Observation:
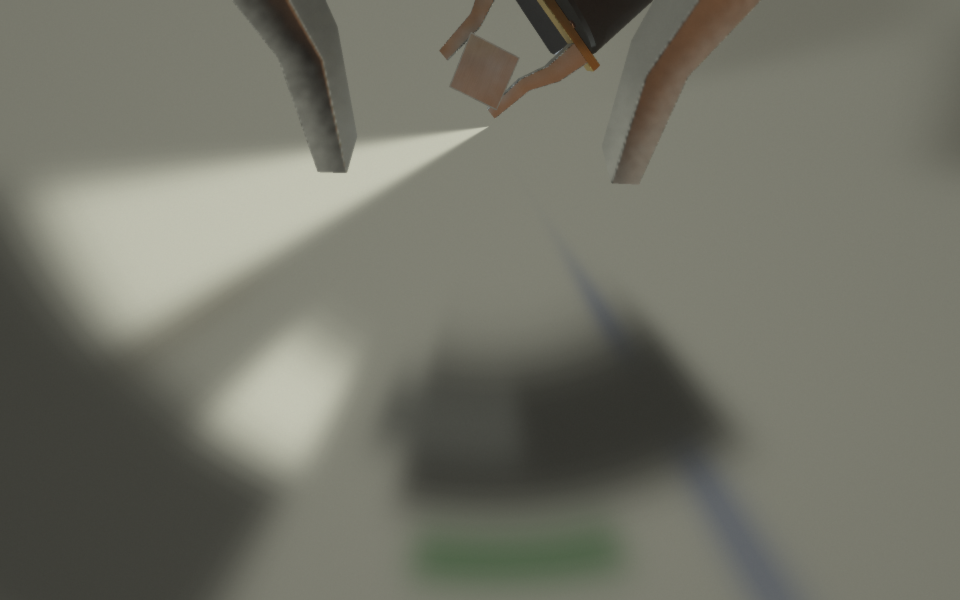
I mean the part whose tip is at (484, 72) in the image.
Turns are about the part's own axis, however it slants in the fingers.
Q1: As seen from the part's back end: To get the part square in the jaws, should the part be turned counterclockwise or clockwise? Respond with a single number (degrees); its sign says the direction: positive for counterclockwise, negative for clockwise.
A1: 24
